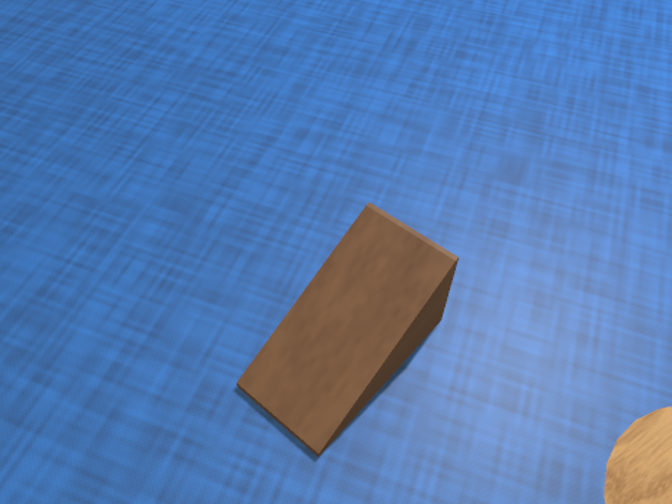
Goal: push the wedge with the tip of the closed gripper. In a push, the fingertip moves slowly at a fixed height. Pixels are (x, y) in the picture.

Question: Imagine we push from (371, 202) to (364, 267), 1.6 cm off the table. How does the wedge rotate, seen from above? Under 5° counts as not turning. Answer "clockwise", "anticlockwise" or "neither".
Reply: neither
